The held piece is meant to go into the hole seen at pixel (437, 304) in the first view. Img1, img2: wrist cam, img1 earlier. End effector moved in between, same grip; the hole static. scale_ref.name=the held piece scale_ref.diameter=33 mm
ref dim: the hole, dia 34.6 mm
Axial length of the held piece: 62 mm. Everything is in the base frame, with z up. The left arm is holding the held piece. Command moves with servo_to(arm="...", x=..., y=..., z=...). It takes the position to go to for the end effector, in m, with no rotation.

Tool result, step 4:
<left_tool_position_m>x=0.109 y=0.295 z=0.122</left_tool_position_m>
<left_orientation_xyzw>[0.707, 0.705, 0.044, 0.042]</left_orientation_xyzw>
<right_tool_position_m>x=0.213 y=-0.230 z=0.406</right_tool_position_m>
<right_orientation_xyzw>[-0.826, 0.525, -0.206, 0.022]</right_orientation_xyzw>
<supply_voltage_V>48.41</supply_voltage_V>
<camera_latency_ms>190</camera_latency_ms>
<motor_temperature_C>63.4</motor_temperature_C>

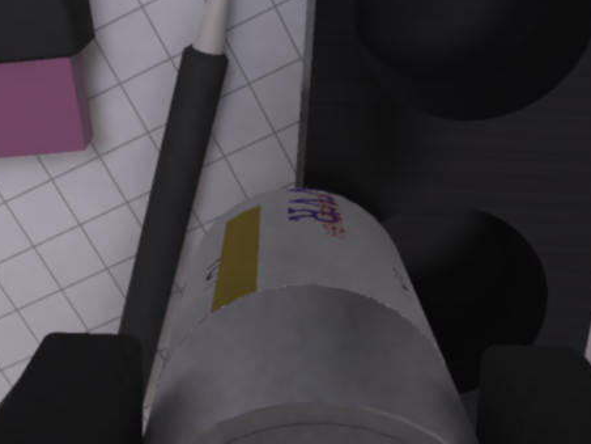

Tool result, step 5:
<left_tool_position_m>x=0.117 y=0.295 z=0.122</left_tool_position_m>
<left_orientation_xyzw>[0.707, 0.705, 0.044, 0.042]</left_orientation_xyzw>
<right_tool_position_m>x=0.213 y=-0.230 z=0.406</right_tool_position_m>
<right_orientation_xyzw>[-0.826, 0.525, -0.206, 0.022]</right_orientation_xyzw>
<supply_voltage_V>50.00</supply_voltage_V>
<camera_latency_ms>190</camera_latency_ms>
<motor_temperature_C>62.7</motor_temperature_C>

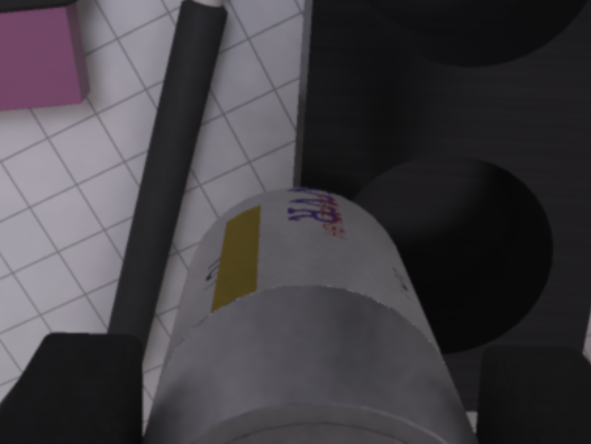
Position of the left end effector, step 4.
x=0.109 y=0.295 z=0.122
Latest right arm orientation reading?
[-0.826, 0.525, -0.206, 0.022]
